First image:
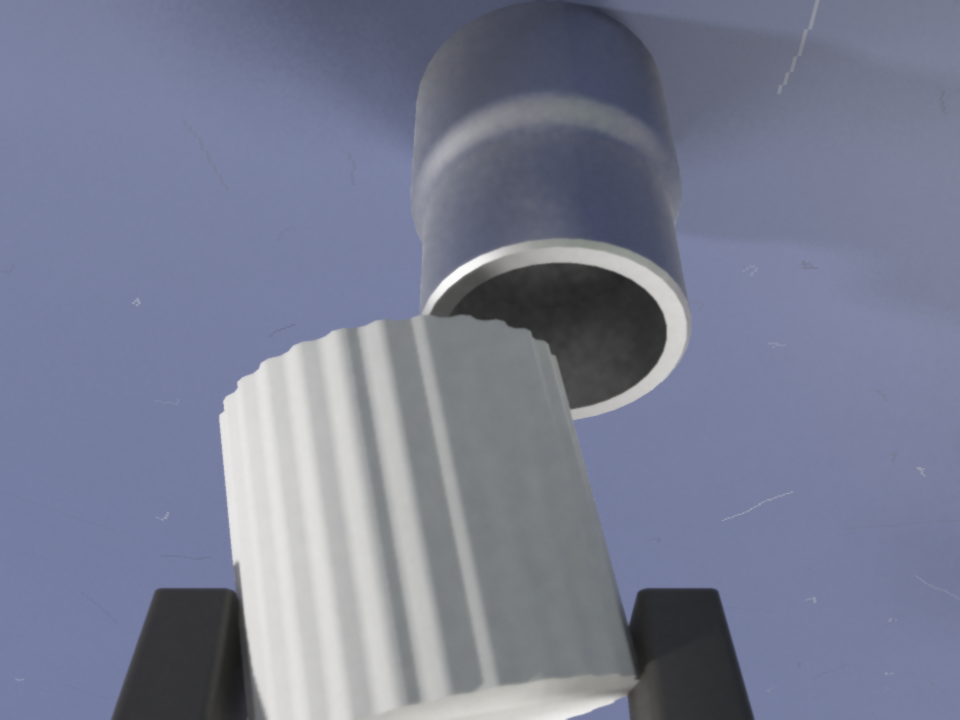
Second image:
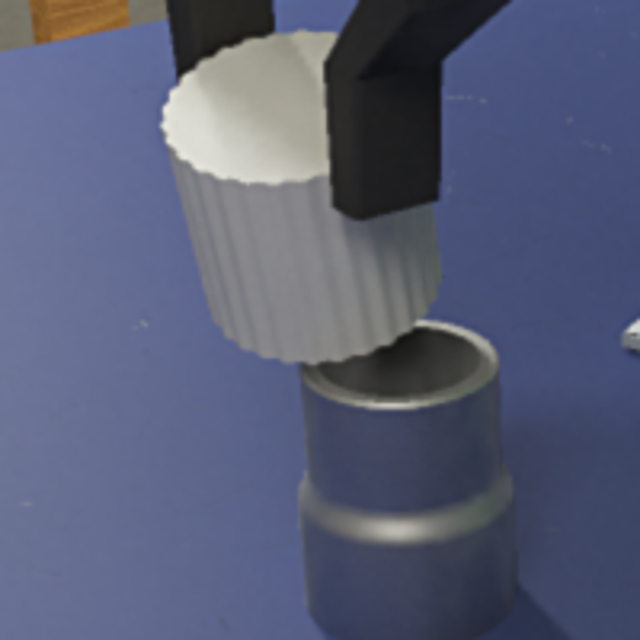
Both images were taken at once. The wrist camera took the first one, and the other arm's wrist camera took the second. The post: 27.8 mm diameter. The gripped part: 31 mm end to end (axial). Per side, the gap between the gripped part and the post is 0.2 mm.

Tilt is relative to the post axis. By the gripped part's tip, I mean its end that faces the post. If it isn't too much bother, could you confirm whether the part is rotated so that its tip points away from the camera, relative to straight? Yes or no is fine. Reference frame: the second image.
Yes
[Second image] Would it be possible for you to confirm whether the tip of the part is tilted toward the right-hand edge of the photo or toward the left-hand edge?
It is tilted toward the right-hand edge.
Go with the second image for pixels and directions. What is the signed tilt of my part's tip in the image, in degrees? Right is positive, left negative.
5°
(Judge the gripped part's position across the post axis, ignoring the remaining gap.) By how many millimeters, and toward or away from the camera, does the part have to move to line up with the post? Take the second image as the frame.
13.1 mm toward the camera.
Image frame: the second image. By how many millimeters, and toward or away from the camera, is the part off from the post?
13.1 mm away from the camera.
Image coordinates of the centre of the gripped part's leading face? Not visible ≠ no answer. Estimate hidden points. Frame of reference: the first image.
[393, 403]
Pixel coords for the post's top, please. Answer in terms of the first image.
[554, 343]
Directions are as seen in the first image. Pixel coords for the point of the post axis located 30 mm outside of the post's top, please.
[572, 615]
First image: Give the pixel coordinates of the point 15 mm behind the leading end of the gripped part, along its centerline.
[419, 547]
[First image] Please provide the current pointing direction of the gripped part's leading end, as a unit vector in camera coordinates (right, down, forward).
[-0.20, -0.87, 0.44]
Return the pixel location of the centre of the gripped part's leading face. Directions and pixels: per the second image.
[325, 283]
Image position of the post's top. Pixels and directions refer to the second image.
[399, 359]
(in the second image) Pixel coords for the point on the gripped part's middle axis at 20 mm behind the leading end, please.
[302, 171]
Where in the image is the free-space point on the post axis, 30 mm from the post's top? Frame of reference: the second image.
[388, 154]
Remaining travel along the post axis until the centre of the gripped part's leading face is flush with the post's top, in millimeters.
6.3 mm
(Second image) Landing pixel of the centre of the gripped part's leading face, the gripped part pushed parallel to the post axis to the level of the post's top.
[328, 323]
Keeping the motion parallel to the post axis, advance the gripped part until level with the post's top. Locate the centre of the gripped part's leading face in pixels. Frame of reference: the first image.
[396, 355]
